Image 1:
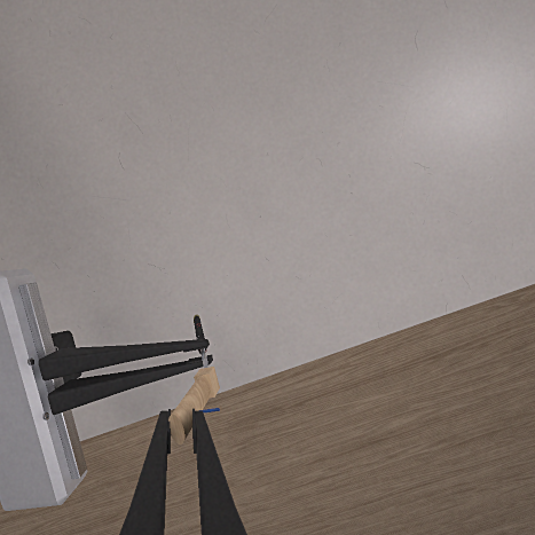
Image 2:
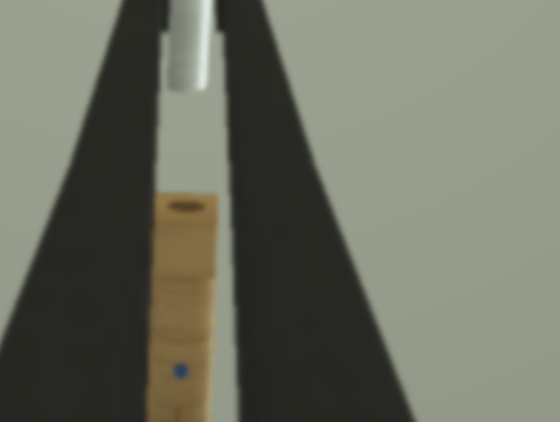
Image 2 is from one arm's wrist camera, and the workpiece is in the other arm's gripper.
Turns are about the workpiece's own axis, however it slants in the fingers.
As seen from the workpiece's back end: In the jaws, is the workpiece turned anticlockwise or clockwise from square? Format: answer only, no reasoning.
Anticlockwise
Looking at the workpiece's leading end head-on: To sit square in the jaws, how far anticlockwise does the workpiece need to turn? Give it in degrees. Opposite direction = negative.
15
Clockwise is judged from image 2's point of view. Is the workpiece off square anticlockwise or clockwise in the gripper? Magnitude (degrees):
Clockwise, 15°
